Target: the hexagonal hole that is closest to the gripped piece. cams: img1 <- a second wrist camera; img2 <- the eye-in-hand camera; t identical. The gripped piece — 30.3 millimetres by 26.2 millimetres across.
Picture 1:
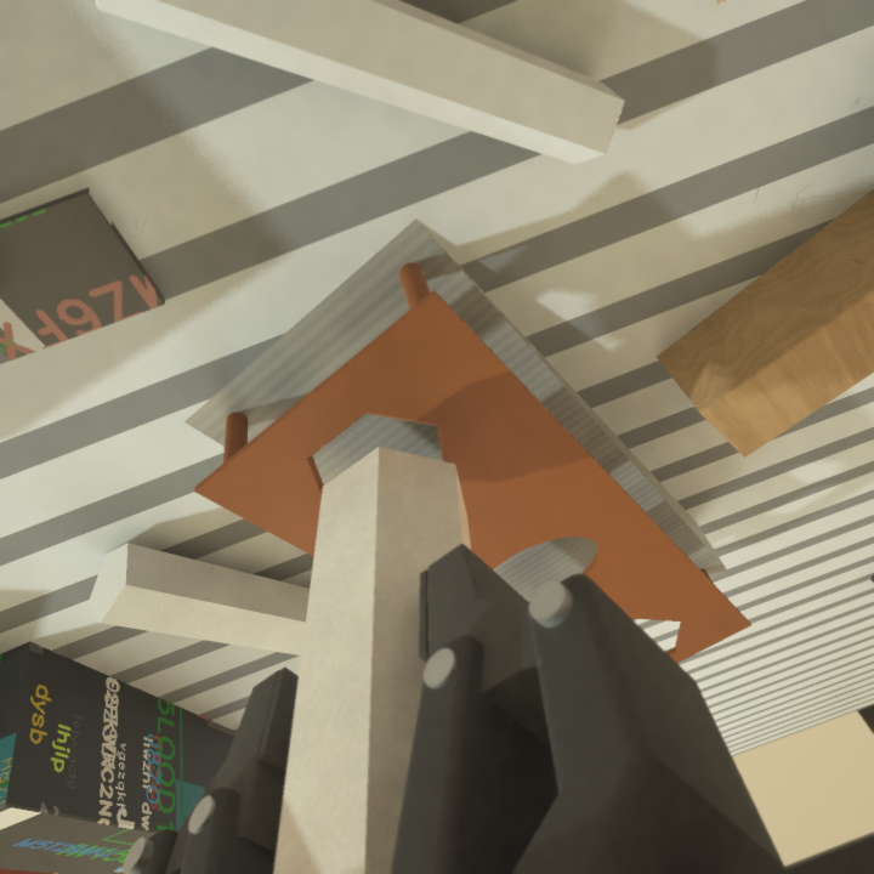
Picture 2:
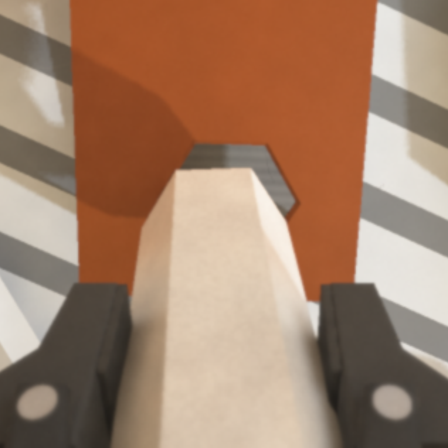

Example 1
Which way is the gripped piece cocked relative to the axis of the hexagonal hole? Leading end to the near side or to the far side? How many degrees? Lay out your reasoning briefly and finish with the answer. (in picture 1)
If it were straight, the gripped piece would be seen about 48° from end-on
It's seen about 46° from end-on
Its rear end leans 48 - 46 = 2° to the near side, so its leading end points to the far side
So: Far side, 2 degrees
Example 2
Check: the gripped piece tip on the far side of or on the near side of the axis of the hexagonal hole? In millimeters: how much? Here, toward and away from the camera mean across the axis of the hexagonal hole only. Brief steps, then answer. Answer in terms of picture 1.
Picture 1: leading end at (397, 498), hexagonal hole at (382, 468)
Picture 2: leading end at (214, 222), hexagonal hole at (228, 201)
Let g be the gap along the axis, d the offset away from picture 1's camera, and s the offset to the right in picture 1
s ≈ 1.8 mm
In picture 1 it looks 6.4 mm out along the axis: 0.7 g + 0.71 d - 0.01 s = 6.4
In picture 2 it looks 4.8 mm out along the axis: 0.38 g - 0.81 d - 0.45 s = 4.8
Solving: g = 11.0 mm, d = -1.8 mm
So: Near side, 1.8 mm
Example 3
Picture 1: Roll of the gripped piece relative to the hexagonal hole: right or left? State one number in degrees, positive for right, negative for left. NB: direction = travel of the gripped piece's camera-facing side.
-2
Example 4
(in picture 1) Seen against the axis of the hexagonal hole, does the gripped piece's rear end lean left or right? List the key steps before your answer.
Leading end at (397, 498)
50 mm back along its center line: (396, 750)
If it were straight, that would be at (448, 749)
The difference has a component of 50.3 px left
At about 7.0 px/mm, that's 50.3 / 7.0 = 7.2 mm
Its rear end leans asin(7.2 / 50) = 8° that way, so its leading end points right
So: Left
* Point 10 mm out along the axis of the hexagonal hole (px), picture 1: (388, 502)
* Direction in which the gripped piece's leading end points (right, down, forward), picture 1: [-0.03, -0.64, 0.77]
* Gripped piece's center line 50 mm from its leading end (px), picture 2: (225, 408)
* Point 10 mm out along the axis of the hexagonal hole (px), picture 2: (226, 219)
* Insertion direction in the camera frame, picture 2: [0.00, -0.24, 0.97]
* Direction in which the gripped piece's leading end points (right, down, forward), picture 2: [-0.09, -0.35, 0.93]
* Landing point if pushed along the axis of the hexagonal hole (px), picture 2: (217, 202)
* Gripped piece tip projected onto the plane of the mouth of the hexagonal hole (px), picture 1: (389, 461)
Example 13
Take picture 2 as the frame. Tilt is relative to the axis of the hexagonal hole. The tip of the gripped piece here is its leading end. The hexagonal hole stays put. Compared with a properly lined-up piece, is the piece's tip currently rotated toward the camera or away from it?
The tip is rotated 6° toward the camera.
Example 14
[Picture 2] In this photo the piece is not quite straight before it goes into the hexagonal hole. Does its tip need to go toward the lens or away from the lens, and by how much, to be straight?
Away from the lens, 6°
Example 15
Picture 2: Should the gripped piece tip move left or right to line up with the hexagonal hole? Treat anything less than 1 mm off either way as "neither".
Right
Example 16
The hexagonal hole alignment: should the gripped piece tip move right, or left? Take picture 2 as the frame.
Right
